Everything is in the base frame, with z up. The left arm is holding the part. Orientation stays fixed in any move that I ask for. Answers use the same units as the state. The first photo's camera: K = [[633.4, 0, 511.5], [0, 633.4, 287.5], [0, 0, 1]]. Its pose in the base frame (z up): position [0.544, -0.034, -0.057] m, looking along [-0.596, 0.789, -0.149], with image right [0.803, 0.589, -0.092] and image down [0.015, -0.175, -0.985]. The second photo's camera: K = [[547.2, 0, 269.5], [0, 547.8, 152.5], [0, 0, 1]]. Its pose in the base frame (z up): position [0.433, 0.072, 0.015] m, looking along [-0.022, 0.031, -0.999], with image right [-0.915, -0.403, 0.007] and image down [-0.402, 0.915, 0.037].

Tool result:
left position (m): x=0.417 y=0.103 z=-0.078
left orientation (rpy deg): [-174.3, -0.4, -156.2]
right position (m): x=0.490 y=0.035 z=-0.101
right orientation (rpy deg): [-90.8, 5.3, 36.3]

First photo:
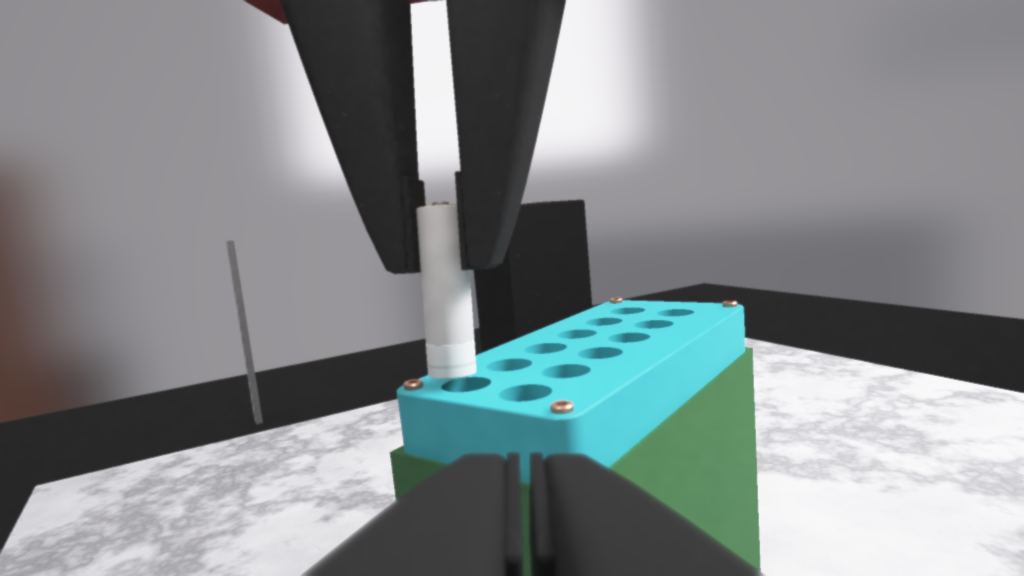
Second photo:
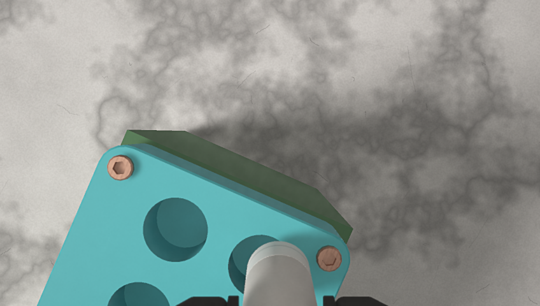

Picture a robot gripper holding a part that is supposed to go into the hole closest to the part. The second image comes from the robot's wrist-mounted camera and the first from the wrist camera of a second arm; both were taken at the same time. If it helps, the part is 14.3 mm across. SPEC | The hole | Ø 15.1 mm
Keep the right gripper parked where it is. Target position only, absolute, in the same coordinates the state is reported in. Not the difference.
x=0.490 y=0.035 z=-0.101
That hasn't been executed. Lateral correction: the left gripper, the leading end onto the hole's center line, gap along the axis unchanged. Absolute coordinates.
x=0.421 y=0.104 z=-0.078
